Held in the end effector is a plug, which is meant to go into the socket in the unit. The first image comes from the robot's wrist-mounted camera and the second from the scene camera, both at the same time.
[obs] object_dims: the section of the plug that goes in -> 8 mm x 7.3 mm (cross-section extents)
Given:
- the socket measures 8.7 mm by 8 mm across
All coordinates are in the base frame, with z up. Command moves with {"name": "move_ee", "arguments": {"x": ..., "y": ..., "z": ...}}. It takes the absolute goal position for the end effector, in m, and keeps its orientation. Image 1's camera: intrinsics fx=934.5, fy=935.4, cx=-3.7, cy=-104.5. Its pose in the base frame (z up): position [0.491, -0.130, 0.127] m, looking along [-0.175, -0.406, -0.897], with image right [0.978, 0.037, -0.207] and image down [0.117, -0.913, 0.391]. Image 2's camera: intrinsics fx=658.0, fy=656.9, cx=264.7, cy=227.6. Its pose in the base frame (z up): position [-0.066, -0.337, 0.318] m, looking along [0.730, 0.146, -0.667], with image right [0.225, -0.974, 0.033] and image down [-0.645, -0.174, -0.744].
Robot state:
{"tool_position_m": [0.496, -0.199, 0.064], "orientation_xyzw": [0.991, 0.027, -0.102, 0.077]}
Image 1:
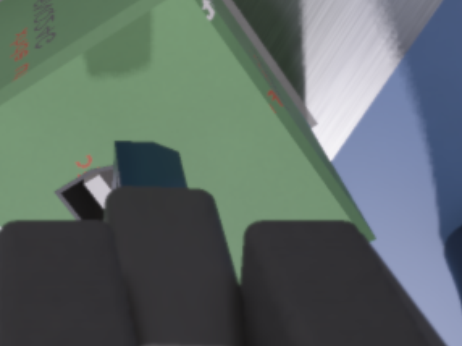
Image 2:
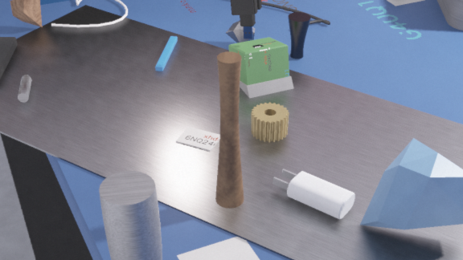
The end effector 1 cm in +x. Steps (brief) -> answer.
Now at [0.496, -0.199, 0.064]
Move by [0.010, 0.000, 0.000]
x: 0.496 + 0.010 = 0.506
y: -0.199 + 0.000 = -0.199
z: 0.064 + 0.000 = 0.064
Final answer: {"name": "move_ee", "arguments": {"x": 0.506, "y": -0.199, "z": 0.064}}
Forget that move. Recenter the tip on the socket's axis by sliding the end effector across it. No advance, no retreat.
{"name": "move_ee", "arguments": {"x": 0.493, "y": -0.208, "z": 0.066}}
